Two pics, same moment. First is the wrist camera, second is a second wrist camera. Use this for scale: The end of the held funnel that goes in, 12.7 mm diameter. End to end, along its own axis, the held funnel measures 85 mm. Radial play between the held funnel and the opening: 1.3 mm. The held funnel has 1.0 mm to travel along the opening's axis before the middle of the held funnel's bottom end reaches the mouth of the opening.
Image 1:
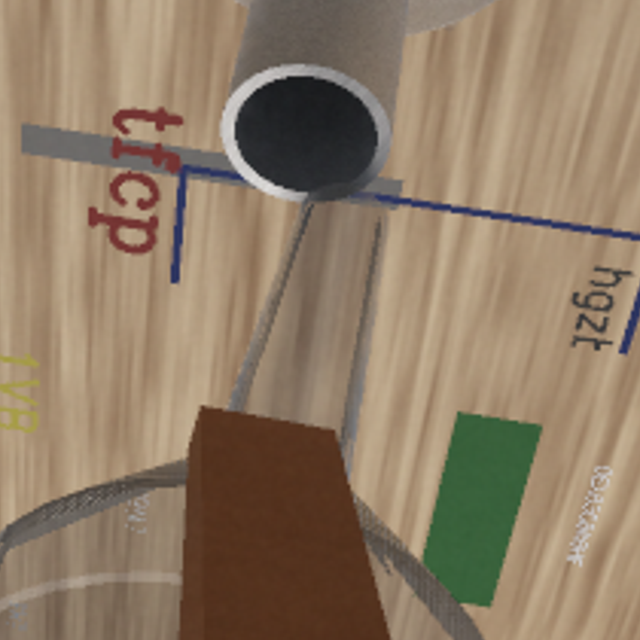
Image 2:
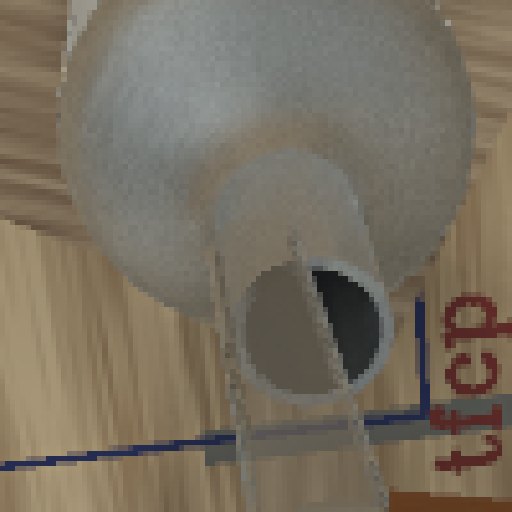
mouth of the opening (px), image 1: (305, 135)
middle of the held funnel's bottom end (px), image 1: (342, 224)
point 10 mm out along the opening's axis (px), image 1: (294, 194)
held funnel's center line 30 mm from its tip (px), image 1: (303, 377)
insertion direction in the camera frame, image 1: [0.16, -0.65, 0.74]
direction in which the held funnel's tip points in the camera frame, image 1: [0.20, -0.51, 0.84]
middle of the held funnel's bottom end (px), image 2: (255, 255)
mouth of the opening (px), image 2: (312, 333)
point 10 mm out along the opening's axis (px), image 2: (321, 373)
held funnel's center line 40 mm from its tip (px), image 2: (313, 491)
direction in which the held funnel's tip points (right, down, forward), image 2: [-0.20, -0.58, 0.79]
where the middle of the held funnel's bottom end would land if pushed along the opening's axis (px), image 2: (254, 251)
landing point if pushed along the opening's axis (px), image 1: (343, 218)
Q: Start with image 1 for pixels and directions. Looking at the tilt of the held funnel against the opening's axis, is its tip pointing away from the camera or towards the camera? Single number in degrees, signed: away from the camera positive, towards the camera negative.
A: 10
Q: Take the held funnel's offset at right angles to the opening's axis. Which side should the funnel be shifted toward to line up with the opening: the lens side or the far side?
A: the lens side
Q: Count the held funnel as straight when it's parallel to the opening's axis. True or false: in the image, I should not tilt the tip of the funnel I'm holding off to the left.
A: False
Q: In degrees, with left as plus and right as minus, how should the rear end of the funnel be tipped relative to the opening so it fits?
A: -3°
